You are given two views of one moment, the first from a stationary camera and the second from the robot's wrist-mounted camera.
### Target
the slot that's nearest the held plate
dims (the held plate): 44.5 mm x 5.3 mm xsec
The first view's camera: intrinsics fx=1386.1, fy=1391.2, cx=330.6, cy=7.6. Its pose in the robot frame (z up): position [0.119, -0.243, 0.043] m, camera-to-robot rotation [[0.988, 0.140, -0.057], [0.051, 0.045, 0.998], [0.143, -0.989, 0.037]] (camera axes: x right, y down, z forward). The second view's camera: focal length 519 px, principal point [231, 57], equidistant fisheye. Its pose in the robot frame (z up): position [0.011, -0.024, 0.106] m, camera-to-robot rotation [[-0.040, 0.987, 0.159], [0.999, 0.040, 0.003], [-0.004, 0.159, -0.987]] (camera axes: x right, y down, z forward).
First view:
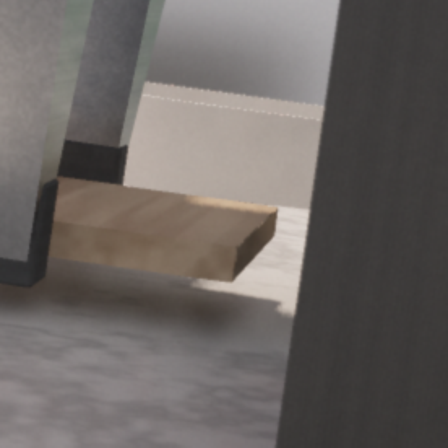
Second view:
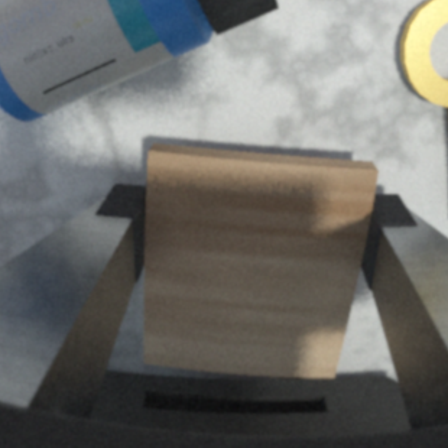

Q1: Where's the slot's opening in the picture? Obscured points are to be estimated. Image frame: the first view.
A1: [340, 253]
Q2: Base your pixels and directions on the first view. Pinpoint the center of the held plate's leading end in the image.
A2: [258, 241]
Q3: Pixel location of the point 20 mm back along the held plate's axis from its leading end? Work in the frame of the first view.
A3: [137, 224]
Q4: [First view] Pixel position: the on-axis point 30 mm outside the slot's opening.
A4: [157, 225]
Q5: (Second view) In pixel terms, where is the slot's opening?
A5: [235, 404]
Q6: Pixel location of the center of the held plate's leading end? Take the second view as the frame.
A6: [239, 367]
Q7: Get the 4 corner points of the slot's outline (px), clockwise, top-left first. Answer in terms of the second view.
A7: [145, 390], [324, 395], [327, 412], [142, 407]
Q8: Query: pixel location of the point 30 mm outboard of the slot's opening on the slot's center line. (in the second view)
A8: [241, 315]
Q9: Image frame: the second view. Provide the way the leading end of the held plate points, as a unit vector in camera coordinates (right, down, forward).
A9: [-0.08, 0.99, 0.14]
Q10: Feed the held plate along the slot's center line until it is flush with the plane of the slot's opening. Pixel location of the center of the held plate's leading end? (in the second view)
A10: [236, 404]
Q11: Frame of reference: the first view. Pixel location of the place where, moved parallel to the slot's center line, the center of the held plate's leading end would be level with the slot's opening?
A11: [340, 254]
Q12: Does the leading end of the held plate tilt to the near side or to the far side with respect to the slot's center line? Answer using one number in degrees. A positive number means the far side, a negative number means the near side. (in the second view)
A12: -1
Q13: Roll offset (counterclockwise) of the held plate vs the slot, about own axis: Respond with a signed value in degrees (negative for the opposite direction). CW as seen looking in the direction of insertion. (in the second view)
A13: -2
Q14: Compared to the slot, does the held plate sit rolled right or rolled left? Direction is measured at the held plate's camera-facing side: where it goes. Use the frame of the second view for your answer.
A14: Left
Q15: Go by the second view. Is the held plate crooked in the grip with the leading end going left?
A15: Yes
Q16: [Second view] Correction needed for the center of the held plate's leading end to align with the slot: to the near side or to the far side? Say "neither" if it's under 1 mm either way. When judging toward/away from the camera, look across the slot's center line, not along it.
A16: neither
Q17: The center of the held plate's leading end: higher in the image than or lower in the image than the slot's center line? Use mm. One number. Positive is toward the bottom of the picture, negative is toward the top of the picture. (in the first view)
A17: 0
